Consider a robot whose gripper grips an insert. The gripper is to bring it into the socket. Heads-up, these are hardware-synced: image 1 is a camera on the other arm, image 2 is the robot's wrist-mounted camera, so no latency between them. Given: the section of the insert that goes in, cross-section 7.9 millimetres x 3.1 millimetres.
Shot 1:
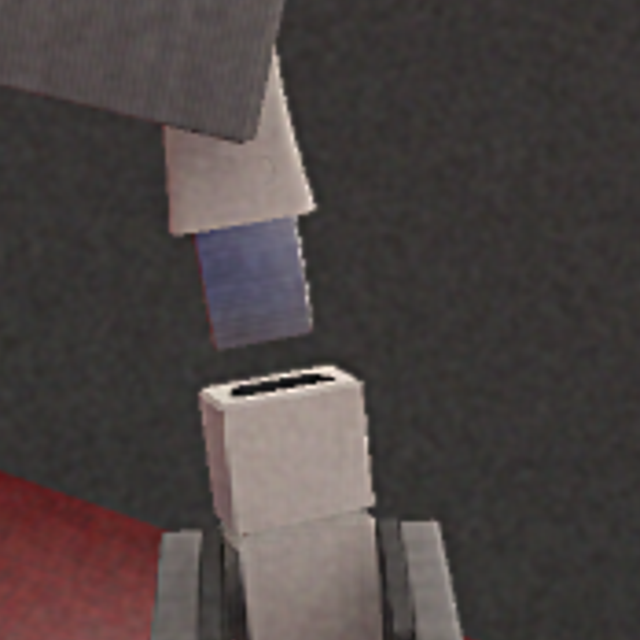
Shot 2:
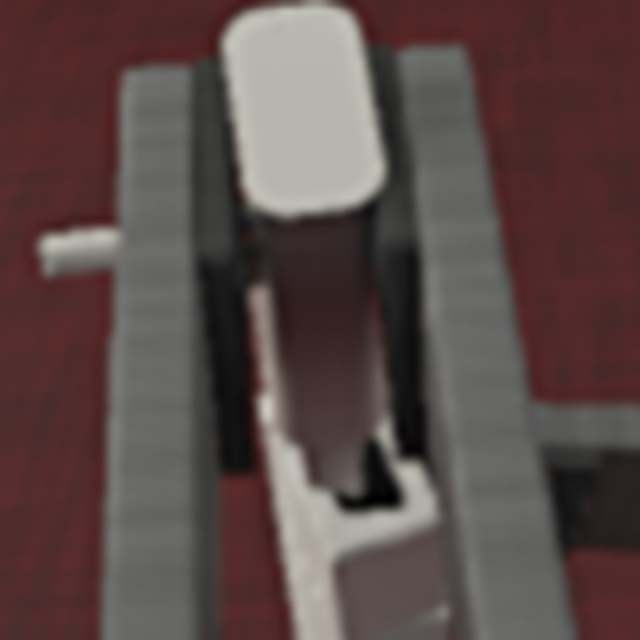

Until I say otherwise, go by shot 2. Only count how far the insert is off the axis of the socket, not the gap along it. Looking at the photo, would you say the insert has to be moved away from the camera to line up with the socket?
Yes

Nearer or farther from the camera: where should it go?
farther

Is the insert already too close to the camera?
Yes

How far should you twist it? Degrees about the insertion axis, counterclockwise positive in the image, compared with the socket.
+13

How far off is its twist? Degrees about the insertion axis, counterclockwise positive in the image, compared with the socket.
-13

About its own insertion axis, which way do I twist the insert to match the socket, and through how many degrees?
Counterclockwise, through 13 degrees.

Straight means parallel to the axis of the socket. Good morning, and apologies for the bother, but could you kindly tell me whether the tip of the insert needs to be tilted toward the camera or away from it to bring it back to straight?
Toward

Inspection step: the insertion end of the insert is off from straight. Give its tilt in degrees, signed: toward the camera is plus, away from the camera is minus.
-3°

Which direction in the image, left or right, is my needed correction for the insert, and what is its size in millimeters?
Right, 1 mm

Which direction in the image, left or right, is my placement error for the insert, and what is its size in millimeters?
Left, 1 mm
